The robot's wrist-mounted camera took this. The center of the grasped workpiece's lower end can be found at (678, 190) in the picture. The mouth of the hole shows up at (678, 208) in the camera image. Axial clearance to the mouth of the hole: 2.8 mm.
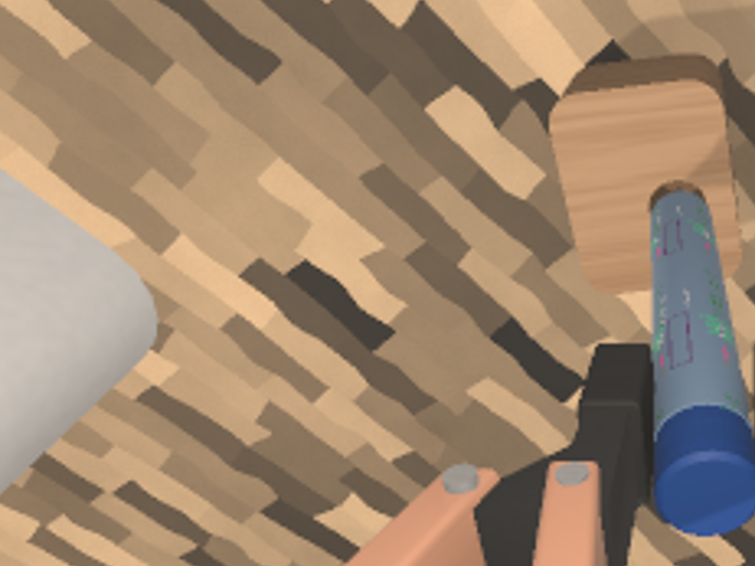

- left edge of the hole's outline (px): (649, 205)
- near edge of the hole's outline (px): (680, 180)
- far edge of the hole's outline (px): (676, 235)
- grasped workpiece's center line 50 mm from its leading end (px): (685, 256)
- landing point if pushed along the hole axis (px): (678, 187)
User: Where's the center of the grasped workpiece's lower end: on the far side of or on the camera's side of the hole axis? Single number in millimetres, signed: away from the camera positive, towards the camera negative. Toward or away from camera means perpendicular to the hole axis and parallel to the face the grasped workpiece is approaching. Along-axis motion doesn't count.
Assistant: -7
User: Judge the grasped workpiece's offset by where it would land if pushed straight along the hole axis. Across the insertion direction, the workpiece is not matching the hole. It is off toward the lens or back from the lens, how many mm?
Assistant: Toward the lens, 7 mm.
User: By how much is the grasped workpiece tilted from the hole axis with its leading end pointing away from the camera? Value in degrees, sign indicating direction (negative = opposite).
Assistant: 1
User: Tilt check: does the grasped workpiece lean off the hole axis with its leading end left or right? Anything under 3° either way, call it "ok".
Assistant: left
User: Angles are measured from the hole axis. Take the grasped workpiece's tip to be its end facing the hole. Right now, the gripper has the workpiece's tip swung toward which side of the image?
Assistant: Left
